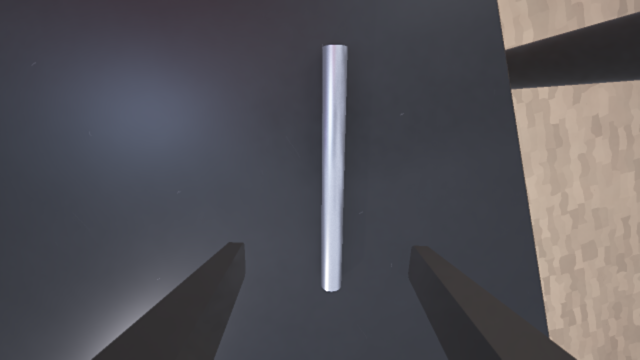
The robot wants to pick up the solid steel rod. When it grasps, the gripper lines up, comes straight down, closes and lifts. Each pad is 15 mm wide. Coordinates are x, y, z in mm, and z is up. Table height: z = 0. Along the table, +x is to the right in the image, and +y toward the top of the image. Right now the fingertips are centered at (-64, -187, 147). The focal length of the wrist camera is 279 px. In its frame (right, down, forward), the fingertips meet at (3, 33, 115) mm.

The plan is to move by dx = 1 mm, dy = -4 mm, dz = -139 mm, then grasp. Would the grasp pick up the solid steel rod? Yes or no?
Yes

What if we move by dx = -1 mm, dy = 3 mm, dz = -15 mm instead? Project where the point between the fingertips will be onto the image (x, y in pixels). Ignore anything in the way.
(323, 236)

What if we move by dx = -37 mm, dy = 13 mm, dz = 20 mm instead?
(218, 256)

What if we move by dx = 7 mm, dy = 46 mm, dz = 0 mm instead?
(347, 148)

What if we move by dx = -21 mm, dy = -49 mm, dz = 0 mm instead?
(282, 354)

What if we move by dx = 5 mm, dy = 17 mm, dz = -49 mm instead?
(332, 185)

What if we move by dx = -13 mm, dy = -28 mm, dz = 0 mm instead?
(296, 315)
